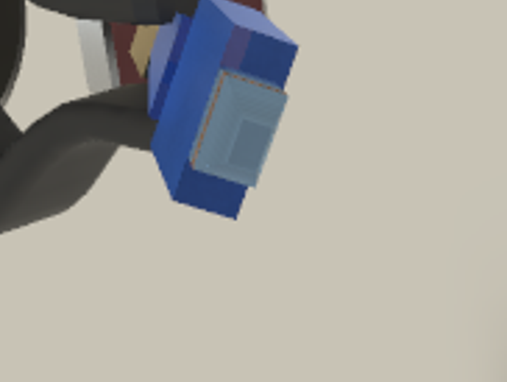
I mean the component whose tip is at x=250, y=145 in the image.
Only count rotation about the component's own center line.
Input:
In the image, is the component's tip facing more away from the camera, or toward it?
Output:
toward
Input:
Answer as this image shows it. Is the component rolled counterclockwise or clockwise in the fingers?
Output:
clockwise
